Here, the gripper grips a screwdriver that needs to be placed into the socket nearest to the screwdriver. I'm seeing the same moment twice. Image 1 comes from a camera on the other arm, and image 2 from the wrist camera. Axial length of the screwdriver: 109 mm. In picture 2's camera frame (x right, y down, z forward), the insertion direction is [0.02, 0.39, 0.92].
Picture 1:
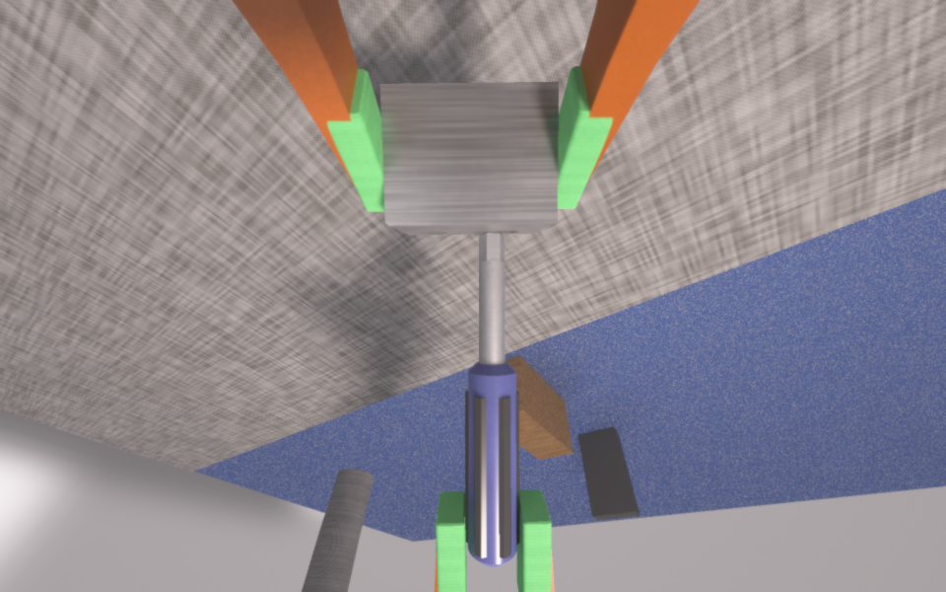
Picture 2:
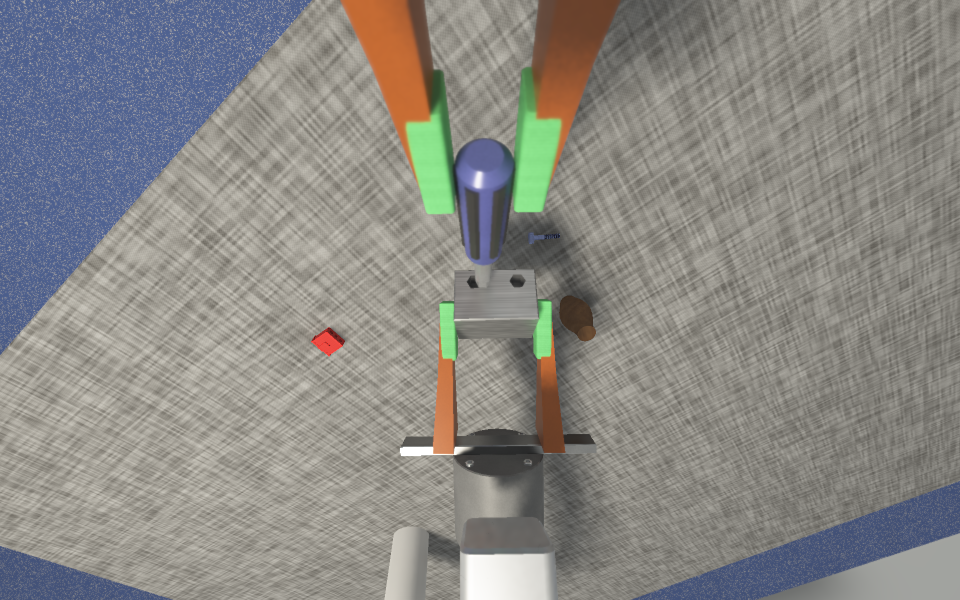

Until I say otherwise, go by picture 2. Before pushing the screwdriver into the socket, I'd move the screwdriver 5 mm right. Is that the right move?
Not yet. That move goes the wrong way. Tilt the screwdriver's back end 8° away from the camera, pivoting on its tip. Roll it 5° counterclockwise, as seen from its back end. Shift the screwdriver 5 mm left. Then slide it straight in.
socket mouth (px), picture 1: (505, 232)
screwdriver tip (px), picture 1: (491, 234)
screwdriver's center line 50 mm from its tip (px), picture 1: (492, 378)
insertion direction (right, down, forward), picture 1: [-0.01, -1.00, -0.09]
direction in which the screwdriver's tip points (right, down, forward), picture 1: [0.00, -1.00, 0.04]
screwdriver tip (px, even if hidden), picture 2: (483, 281)
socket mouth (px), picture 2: (474, 281)
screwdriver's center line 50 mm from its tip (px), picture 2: (483, 245)
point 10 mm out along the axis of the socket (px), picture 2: (474, 273)
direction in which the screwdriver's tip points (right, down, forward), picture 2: [0.01, 0.26, 0.96]
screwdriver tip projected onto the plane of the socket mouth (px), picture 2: (483, 281)
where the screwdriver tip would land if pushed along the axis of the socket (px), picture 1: (491, 232)
